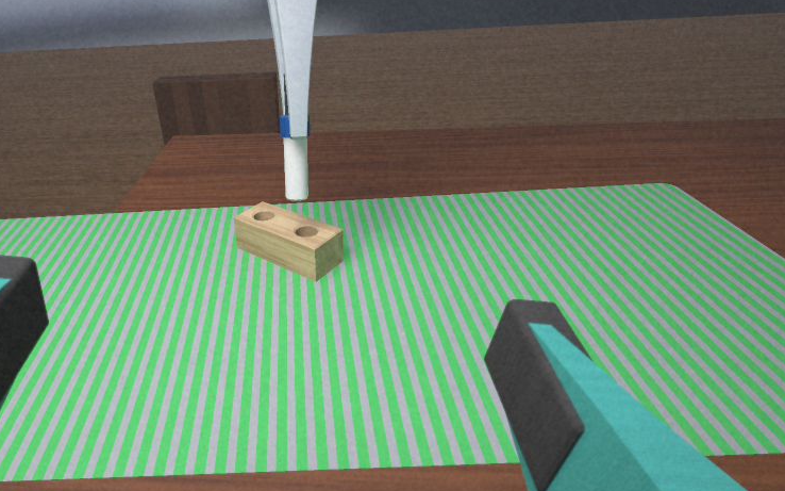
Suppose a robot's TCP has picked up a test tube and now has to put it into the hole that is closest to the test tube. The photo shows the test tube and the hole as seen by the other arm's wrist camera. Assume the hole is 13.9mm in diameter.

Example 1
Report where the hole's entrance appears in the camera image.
[306, 230]
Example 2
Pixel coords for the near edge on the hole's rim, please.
[306, 236]
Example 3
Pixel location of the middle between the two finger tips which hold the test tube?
[295, 135]
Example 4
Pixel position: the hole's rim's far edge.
[306, 224]
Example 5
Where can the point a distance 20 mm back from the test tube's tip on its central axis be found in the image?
[296, 164]
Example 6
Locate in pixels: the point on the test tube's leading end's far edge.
[297, 195]
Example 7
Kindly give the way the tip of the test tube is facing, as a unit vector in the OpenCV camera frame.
[0.04, 0.93, 0.36]
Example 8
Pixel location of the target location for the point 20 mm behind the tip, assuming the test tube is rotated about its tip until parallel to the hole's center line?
[295, 166]
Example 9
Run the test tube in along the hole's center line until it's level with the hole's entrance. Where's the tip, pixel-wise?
[299, 233]
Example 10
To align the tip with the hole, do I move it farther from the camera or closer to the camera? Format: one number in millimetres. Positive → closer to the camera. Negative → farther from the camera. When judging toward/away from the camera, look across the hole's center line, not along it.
-3
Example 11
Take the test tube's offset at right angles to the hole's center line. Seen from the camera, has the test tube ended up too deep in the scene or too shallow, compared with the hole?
Too shallow
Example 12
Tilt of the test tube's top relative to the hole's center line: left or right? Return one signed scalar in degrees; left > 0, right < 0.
-1
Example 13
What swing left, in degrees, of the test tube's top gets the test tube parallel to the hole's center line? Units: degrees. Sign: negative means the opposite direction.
1
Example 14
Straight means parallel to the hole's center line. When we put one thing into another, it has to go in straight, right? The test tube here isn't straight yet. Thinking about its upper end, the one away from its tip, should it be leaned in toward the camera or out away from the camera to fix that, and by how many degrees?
In toward the camera, 11 degrees.
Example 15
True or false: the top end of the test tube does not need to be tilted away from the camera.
True
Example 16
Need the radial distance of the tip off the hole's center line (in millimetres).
6
